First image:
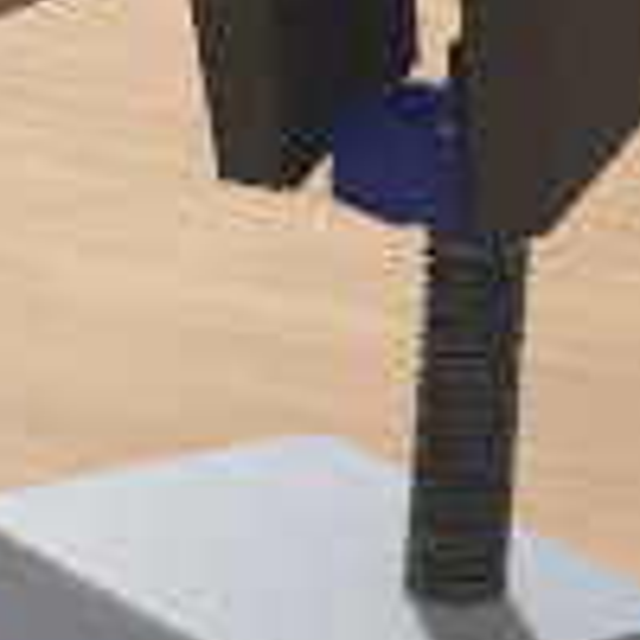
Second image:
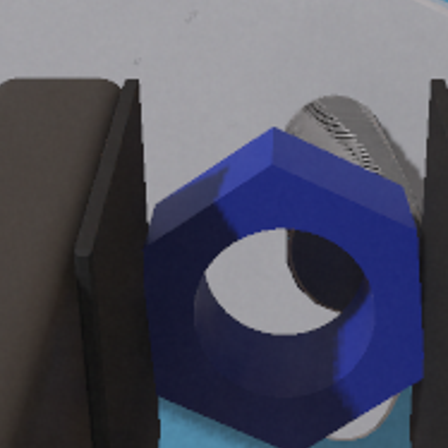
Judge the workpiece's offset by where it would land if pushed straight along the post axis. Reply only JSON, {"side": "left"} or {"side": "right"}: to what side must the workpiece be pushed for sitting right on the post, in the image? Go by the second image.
{"side": "right"}
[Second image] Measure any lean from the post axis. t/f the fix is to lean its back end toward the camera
true
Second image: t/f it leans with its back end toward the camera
false
